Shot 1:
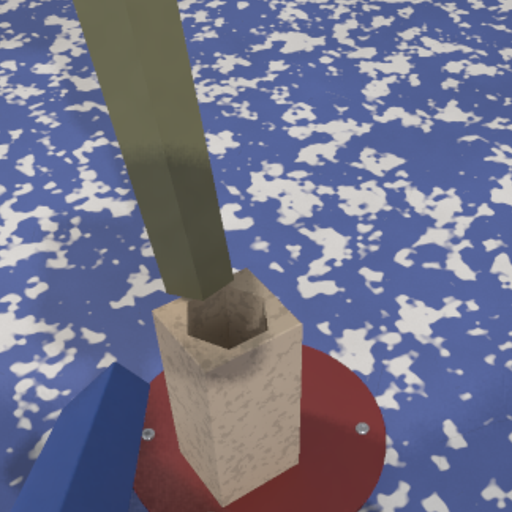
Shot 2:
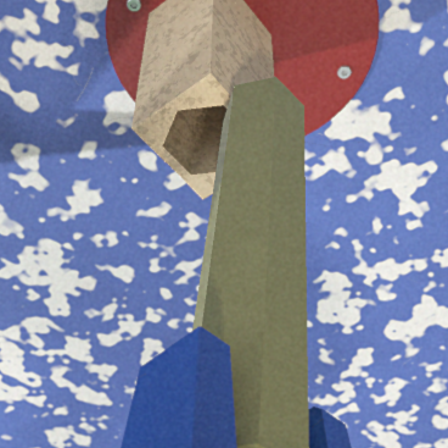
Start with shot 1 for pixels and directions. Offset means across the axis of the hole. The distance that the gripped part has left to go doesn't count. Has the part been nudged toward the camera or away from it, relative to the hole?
Away from it
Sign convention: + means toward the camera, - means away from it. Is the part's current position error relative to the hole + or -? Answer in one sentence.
The error is -.
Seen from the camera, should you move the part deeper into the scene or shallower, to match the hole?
Shallower
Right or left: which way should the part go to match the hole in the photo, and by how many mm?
Right, 6 mm
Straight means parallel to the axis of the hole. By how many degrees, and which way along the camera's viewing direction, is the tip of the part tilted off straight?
3° away from the camera
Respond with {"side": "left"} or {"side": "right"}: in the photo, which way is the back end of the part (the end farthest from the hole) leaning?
{"side": "left"}
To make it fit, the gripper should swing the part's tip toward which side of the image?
Left
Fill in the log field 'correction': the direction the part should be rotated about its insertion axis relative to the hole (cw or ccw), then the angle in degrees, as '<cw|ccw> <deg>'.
cw 7
